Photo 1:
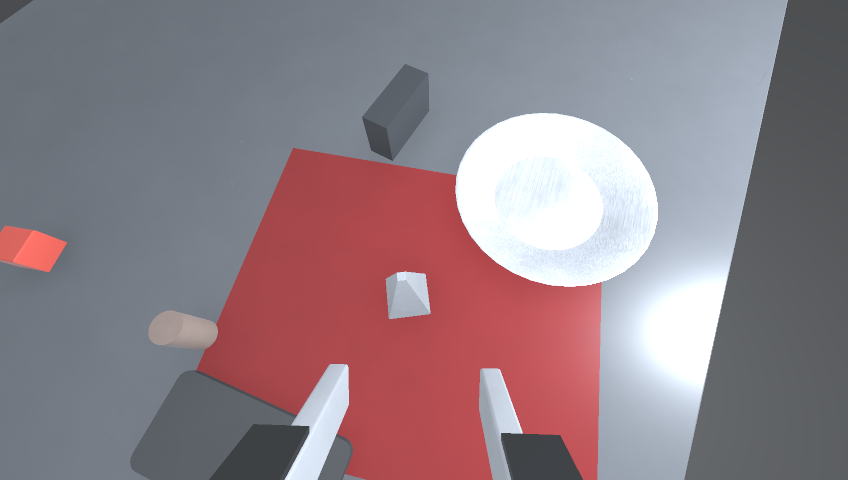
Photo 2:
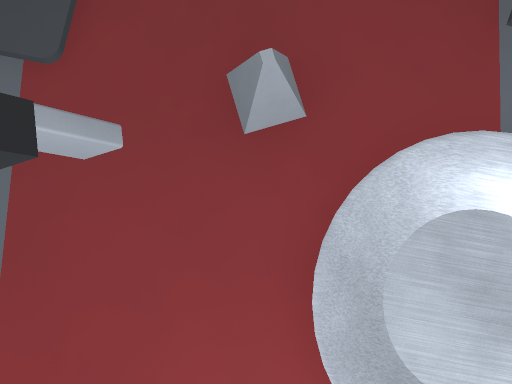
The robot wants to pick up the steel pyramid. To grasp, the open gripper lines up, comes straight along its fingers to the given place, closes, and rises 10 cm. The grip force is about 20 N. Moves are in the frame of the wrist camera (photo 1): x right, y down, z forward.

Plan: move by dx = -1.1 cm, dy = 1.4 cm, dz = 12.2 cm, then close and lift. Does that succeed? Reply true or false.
false

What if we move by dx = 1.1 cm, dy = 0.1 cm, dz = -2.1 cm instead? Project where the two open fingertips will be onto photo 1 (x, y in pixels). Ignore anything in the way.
(362, 408) and (513, 413)

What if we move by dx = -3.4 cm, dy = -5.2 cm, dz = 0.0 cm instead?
(279, 280) and (409, 282)

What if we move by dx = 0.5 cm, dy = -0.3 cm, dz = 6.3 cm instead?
(376, 341) and (471, 343)

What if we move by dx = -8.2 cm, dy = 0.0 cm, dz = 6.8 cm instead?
(251, 343) and (343, 346)

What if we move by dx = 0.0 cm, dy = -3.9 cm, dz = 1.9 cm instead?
(356, 299) and (473, 301)

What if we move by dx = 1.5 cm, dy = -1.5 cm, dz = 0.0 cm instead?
(379, 355) and (510, 359)

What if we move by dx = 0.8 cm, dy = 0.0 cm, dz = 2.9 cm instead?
(374, 363) and (486, 367)

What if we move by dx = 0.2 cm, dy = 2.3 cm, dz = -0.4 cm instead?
(350, 437) and (484, 442)
